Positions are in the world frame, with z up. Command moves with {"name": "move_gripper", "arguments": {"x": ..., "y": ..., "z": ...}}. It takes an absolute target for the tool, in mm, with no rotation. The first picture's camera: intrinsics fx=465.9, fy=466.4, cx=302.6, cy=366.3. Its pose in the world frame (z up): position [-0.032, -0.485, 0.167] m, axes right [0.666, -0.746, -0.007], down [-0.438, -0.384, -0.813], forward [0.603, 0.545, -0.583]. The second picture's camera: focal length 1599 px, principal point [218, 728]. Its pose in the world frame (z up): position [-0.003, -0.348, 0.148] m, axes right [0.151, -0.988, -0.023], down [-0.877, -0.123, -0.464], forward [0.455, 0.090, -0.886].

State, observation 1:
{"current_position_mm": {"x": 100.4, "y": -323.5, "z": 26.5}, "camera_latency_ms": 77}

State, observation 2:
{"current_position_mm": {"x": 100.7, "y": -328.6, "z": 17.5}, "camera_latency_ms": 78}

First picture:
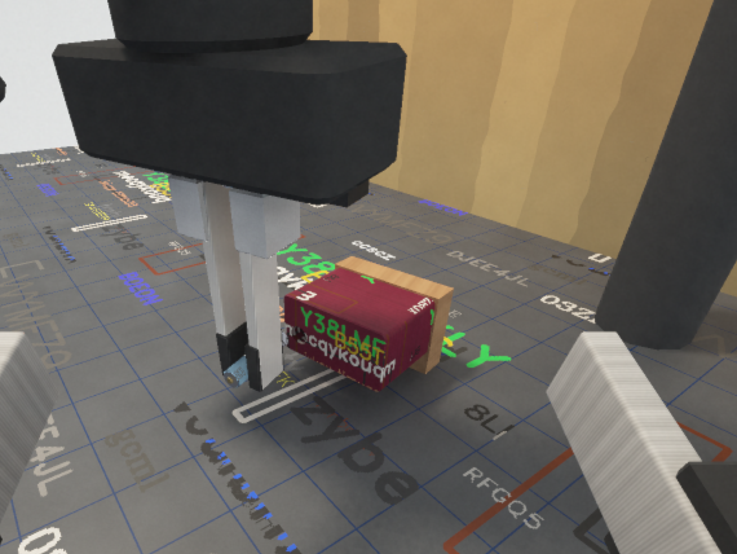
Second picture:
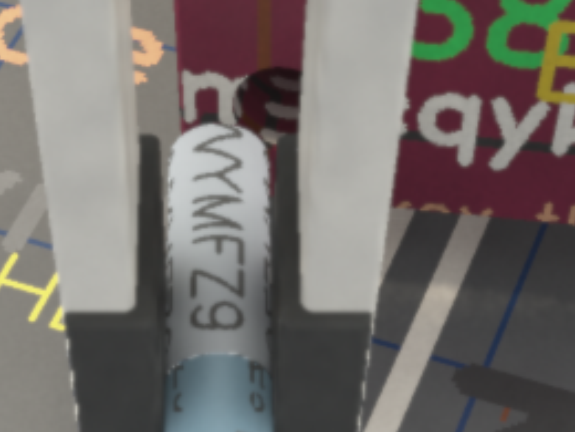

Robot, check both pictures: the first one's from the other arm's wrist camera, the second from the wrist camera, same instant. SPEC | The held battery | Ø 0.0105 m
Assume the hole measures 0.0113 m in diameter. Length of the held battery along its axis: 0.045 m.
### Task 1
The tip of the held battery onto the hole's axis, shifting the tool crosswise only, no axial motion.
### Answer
{"name": "move_gripper", "arguments": {"x": 100.7, "y": -334.4, "z": 16.8}}
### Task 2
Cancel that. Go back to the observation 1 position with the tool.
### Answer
{"name": "move_gripper", "arguments": {"x": 100.4, "y": -323.5, "z": 26.5}}
